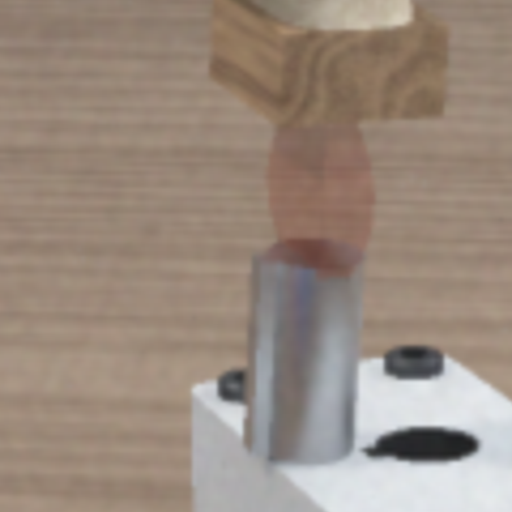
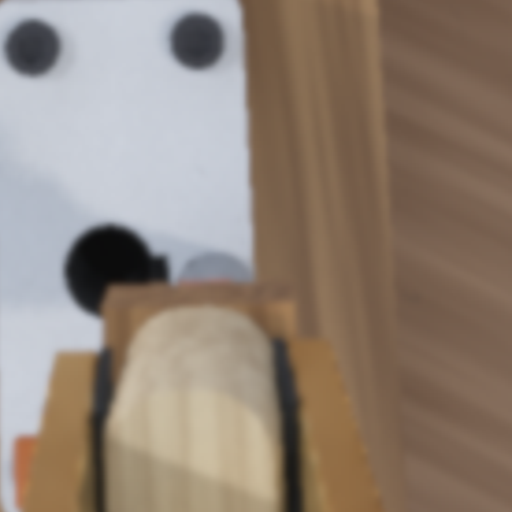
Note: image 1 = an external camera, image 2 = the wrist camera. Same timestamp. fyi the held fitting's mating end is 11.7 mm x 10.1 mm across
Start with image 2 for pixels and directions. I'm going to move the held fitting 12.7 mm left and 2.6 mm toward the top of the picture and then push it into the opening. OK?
Not yet. Swing the held fitting's tail end 2.5° right and 2.3° toward the bottom of the picture, pivoting on its tip. Then make that move, and slide it straight in.
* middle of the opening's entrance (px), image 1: [427, 444]
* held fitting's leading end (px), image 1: [306, 447]
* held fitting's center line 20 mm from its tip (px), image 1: [315, 267]
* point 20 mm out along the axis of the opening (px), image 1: [429, 263]
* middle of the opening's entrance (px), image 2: [109, 271]
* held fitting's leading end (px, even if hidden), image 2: [216, 295]
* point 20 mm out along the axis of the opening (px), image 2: [101, 319]
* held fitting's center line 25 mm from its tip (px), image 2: [210, 350]
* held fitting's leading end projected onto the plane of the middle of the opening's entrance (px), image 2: [216, 294]
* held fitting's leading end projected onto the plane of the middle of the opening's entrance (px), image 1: [306, 451]

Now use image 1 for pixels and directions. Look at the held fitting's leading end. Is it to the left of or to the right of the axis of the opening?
left
